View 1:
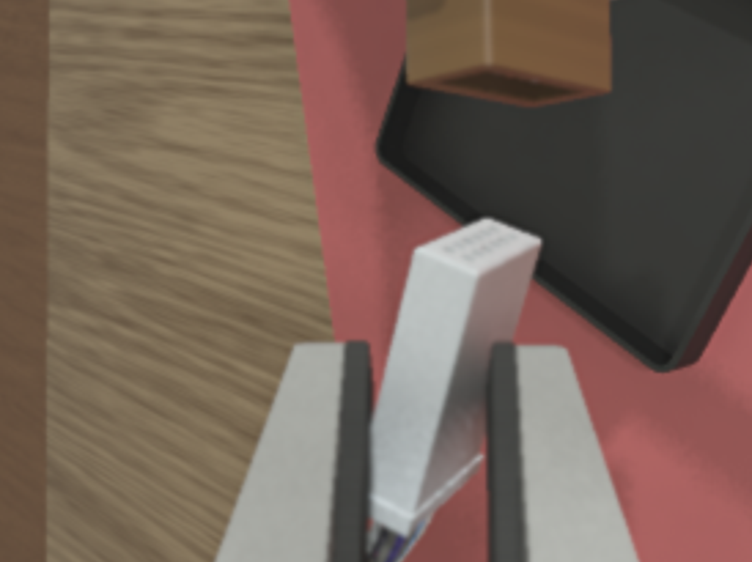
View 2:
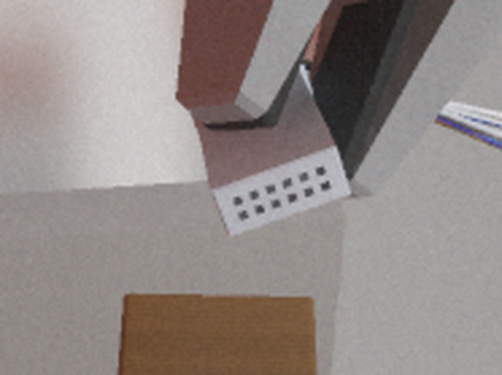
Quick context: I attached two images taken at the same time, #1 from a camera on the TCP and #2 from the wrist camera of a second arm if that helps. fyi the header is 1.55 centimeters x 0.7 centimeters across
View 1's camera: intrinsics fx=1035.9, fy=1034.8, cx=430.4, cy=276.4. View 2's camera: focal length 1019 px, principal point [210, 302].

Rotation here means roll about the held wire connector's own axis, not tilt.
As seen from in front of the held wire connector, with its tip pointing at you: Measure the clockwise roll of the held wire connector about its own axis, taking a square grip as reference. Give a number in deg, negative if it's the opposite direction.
+28
